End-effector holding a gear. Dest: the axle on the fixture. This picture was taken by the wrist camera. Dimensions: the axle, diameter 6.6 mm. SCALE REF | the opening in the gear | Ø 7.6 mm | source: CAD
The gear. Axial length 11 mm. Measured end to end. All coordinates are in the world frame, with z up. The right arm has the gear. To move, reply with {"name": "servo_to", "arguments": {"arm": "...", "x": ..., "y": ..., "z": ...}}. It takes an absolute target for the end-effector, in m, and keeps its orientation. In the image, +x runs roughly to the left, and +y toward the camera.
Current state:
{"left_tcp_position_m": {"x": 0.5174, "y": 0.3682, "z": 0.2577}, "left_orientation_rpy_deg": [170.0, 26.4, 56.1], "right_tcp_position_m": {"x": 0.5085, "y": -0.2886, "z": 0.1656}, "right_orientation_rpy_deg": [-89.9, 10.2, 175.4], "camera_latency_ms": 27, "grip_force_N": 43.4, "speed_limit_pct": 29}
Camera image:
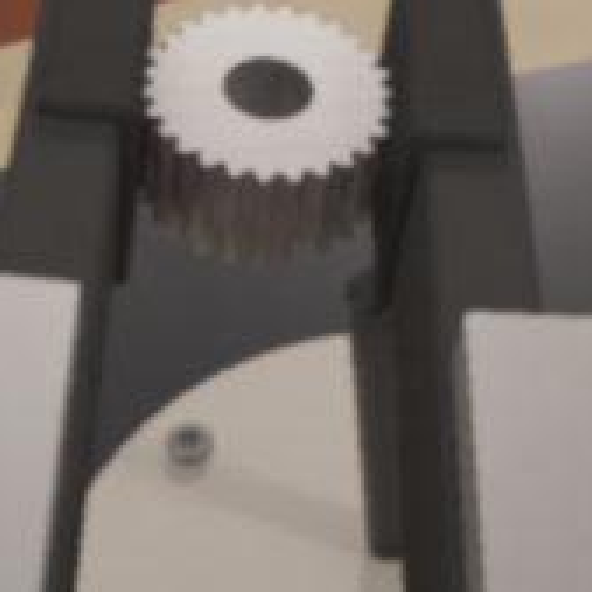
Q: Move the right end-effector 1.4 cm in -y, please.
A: {"name": "servo_to", "arguments": {"arm": "right", "x": 0.5085, "y": -0.3026, "z": 0.1656}}
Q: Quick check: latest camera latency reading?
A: 27 ms
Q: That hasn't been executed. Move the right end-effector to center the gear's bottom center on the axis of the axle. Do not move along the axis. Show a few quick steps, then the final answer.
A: Now at {"x": 0.5085, "y": -0.2886, "z": 0.1656}
Move by {"x": -0.0103, "y": -0.0124, "z": 0.0000}
x: 0.5085 - 0.0103 = 0.4982
y: -0.2886 - 0.0124 = -0.3010
z: 0.1656 + 0.0000 = 0.1656
Answer: {"name": "servo_to", "arguments": {"arm": "right", "x": 0.4982, "y": -0.3010, "z": 0.1656}}
